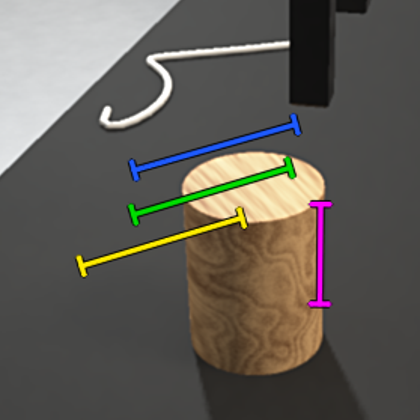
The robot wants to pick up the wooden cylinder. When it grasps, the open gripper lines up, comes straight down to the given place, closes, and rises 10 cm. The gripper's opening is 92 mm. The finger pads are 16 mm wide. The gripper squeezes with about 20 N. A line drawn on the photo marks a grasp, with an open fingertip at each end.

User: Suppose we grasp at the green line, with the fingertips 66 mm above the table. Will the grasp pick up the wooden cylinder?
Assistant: No.
